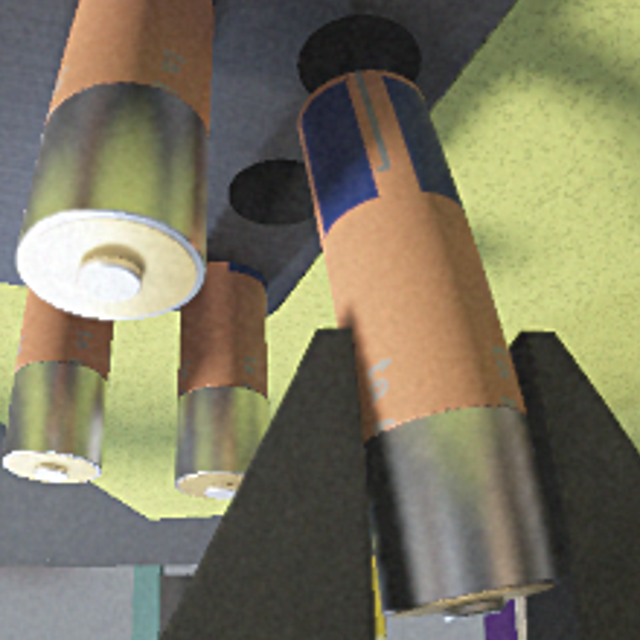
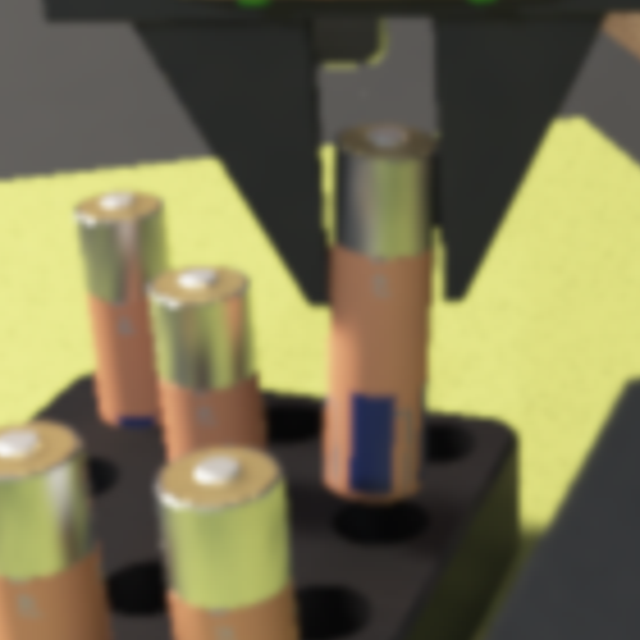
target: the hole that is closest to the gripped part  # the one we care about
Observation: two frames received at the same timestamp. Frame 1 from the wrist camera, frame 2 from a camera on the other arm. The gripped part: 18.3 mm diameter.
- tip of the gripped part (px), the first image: (362, 118)
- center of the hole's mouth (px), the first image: (359, 65)
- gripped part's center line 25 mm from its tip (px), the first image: (402, 261)
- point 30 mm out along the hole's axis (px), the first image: (388, 217)
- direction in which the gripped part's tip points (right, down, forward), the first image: [-0.09, -0.90, 0.43]
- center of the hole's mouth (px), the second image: (380, 521)
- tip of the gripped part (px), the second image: (374, 477)
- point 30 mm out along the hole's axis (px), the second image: (373, 379)
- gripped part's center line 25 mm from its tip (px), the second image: (379, 356)
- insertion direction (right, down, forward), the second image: [0.00, 0.86, 0.51]
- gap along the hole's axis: 10.5 mm
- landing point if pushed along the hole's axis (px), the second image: (376, 525)
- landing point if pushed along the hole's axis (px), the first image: (353, 72)

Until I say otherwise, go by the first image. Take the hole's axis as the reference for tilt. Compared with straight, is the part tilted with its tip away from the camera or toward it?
It's tilted with its tip toward the camera.

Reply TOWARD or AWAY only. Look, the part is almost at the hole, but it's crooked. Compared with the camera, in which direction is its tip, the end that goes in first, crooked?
TOWARD

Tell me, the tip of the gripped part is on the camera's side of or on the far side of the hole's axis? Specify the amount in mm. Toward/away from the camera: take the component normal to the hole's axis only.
1.2 mm to the far side

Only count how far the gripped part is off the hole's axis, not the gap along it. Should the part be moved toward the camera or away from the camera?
toward the camera

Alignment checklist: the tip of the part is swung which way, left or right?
left

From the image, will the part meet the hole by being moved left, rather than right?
No

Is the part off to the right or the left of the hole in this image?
The left

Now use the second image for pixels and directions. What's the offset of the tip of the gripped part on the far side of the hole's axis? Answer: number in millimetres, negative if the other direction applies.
-1.5

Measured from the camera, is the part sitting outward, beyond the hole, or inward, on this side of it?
Inward
